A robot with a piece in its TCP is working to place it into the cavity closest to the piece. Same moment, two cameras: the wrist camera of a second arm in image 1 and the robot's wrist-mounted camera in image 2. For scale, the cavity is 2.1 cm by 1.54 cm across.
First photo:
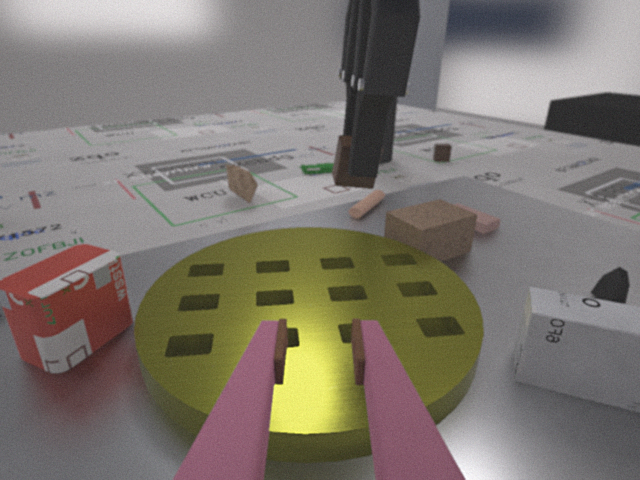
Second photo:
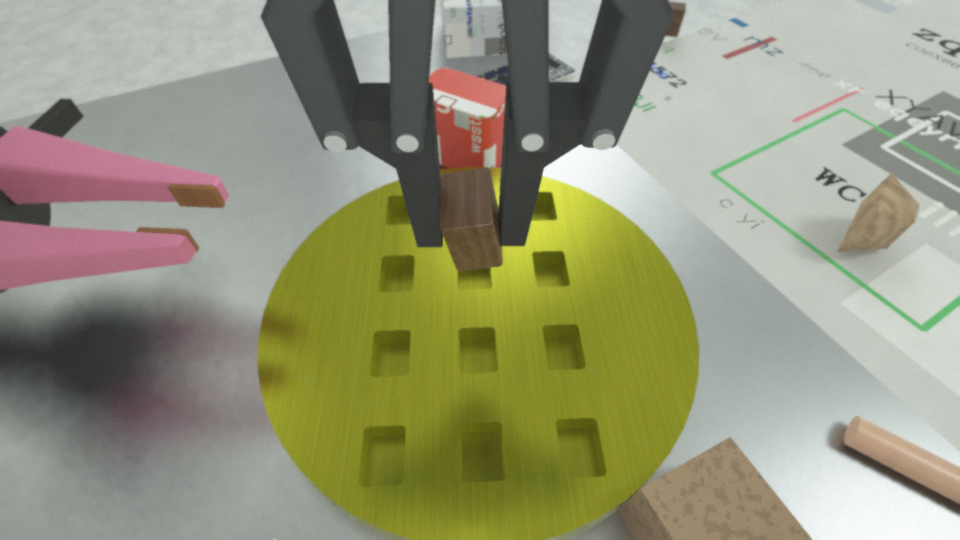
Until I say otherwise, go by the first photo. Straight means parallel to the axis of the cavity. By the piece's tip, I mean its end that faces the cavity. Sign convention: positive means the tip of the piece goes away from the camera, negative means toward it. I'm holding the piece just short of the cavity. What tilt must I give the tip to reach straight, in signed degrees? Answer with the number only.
-8

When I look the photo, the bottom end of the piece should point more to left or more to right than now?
right
